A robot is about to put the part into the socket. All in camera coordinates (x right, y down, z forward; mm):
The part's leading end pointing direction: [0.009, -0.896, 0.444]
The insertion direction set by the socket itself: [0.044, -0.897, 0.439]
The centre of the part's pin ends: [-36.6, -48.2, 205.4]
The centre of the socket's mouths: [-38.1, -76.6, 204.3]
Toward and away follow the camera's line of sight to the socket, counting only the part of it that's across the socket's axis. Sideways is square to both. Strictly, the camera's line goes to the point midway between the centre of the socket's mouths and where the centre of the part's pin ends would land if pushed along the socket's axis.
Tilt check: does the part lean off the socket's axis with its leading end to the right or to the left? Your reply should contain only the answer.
Left

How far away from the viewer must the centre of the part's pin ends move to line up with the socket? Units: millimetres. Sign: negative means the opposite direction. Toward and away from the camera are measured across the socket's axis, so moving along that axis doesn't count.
-12.2

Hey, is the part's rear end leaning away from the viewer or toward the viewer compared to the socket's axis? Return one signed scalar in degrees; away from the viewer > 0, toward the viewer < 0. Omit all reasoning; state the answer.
-1

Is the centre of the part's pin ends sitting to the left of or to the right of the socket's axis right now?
Right
